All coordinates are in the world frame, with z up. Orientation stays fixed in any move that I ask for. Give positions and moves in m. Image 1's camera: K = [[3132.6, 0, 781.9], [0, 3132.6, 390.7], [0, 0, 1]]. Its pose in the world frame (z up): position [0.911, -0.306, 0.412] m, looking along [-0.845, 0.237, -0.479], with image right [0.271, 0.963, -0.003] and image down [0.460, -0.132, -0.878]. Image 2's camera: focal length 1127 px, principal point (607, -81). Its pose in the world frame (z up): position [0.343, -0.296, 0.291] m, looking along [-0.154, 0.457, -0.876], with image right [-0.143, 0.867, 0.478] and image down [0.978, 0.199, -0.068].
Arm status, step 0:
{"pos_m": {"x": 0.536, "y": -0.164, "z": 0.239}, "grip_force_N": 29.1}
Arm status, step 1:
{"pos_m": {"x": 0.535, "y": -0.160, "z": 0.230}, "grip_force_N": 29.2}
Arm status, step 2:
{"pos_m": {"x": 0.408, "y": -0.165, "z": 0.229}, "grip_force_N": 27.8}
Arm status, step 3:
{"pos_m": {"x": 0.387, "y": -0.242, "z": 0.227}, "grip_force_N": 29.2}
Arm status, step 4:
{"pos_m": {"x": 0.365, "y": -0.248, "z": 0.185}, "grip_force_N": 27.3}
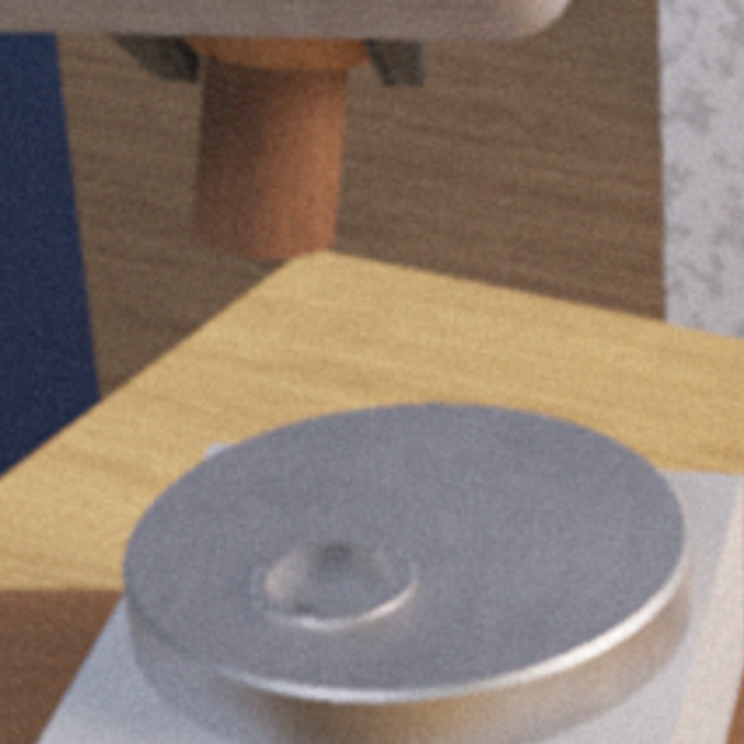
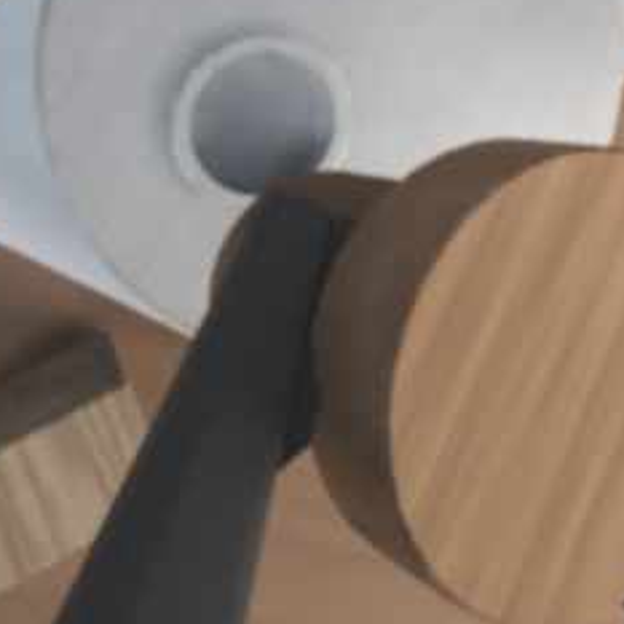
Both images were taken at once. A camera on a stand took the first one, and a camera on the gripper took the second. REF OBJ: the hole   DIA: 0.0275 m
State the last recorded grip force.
27.3 N

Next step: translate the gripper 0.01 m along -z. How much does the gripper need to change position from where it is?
{"x": 0.000, "y": 0.000, "z": -0.010}

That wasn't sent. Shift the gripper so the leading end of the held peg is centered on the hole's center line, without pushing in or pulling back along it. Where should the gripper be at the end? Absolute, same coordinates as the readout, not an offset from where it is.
{"x": 0.353, "y": -0.239, "z": 0.185}
